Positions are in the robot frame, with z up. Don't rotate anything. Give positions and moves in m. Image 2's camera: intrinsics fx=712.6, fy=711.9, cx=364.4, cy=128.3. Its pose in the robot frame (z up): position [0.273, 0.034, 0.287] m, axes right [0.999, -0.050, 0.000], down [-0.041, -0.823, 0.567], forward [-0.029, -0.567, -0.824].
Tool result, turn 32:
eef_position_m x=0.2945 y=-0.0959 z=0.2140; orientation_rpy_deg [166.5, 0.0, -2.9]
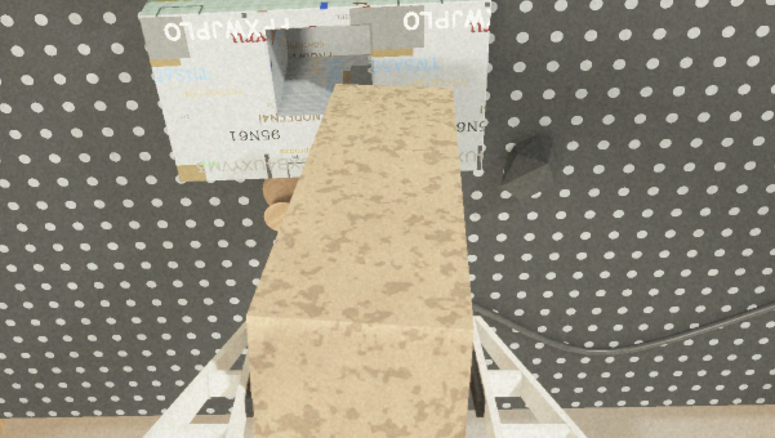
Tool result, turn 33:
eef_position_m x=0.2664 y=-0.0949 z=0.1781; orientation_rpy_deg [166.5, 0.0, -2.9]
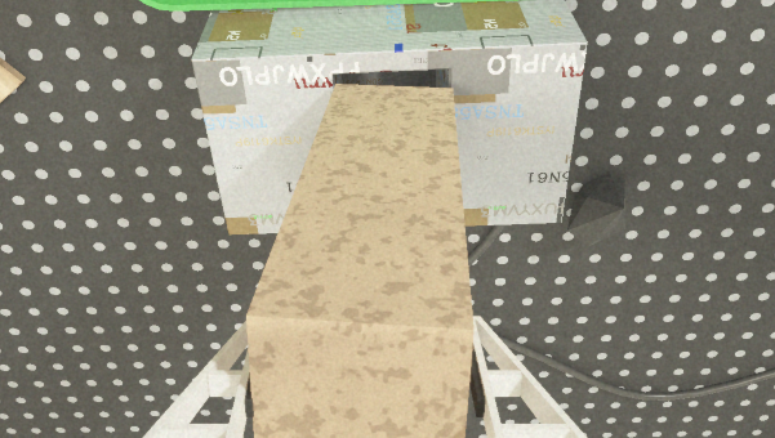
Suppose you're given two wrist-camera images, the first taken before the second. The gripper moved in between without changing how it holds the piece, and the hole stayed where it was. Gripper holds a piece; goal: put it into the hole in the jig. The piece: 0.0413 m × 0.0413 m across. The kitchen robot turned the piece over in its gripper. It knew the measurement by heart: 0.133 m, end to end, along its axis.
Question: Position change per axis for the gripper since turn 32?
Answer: x=-0.0281 y=0.0010 z=-0.0359
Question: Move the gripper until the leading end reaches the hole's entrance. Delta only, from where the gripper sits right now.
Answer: x=0.0001 y=0.0017 z=-0.0094
